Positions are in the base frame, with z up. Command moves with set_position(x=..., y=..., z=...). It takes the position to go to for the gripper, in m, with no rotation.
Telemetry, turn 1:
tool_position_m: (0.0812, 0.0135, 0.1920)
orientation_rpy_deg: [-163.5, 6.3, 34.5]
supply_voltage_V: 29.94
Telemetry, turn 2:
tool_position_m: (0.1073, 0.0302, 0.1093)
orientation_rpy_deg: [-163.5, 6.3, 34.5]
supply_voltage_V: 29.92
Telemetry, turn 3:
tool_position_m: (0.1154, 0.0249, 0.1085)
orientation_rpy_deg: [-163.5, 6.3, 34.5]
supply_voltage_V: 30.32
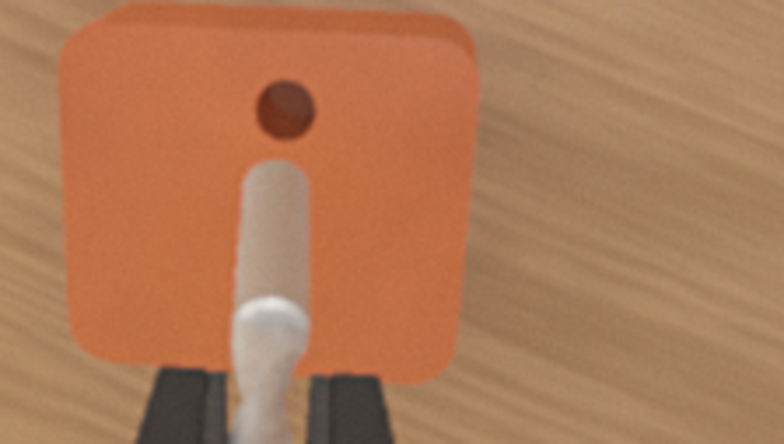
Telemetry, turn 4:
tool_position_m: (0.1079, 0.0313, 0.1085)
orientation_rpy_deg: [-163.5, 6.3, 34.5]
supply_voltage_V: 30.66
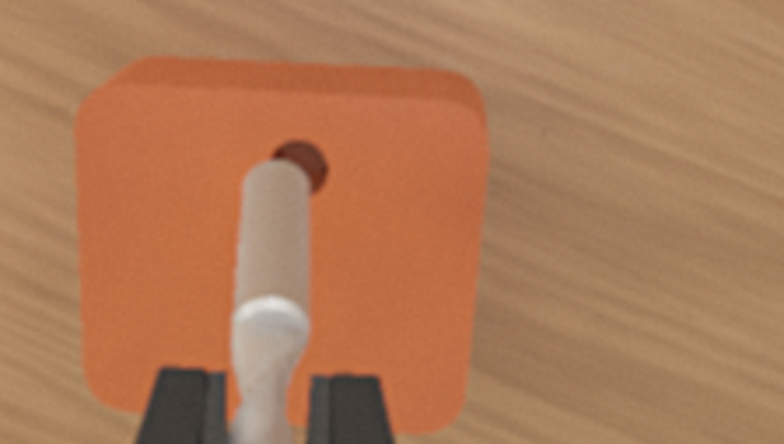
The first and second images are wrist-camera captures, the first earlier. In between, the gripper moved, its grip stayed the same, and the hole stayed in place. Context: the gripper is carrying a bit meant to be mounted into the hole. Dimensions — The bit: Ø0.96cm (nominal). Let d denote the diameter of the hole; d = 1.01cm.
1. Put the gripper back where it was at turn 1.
set_position(x=0.0812, y=0.0135, z=0.1920)
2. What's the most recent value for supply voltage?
30.66 V
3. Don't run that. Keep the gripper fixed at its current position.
set_position(x=0.1079, y=0.0313, z=0.1085)
